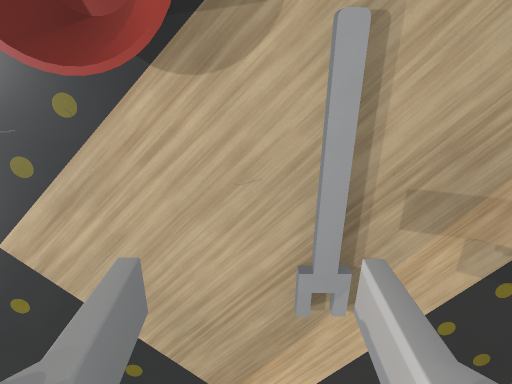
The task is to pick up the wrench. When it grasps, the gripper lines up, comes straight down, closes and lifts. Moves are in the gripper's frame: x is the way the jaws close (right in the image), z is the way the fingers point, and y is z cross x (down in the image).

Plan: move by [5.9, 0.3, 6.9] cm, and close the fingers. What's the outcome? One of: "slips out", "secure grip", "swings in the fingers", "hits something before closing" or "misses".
misses

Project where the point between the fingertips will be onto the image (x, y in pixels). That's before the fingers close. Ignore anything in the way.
[367, 202]
